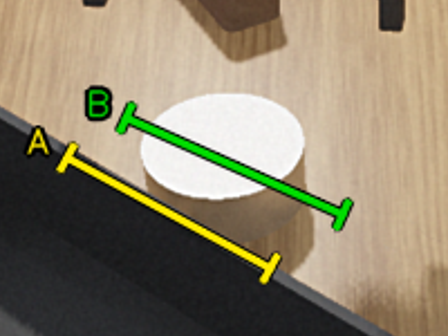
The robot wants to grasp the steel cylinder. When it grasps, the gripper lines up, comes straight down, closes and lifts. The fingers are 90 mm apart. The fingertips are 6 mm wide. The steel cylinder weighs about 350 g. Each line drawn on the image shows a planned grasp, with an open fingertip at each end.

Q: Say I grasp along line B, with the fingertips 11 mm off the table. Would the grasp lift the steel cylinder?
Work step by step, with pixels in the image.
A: Open fingertips: (126, 118) and (342, 214)
Way in: clear.
The fingers overlap it by 10 mm from their tips.
Width at the pads: 52 mm
Once gripped, the pads press on it head-on.
Weight: about 350 g
Center of mass: (225, 167), 2 mm horizontally from the middle of where it's gripped
The pads can hold that.
Answer: Yes
